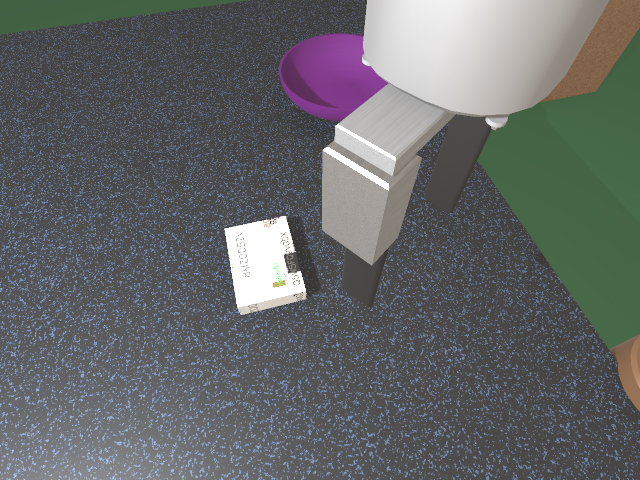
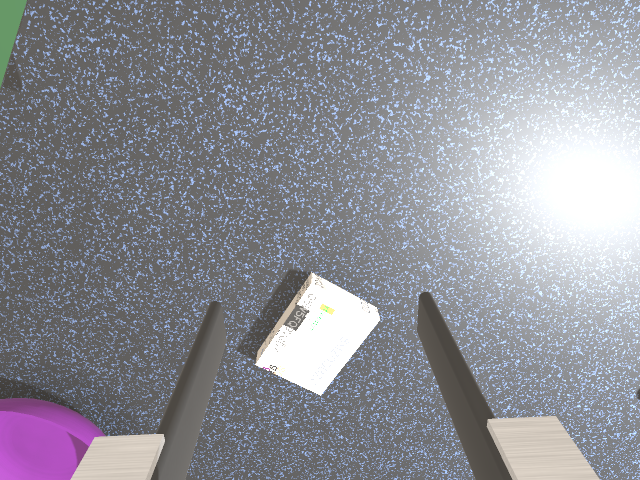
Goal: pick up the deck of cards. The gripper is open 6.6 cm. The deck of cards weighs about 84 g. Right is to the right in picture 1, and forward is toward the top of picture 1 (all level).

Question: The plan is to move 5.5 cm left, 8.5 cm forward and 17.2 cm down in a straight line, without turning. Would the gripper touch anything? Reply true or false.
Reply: true
